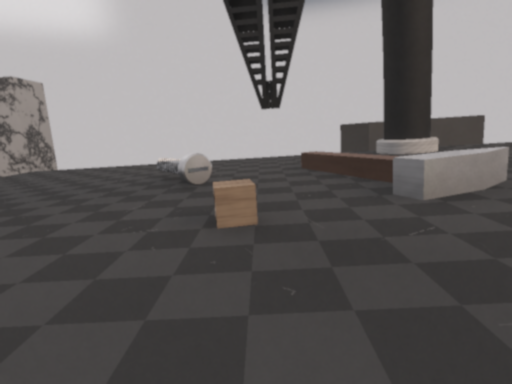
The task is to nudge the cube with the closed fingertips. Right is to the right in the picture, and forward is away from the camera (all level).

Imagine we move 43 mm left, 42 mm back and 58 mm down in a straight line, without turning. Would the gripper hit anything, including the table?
Yes
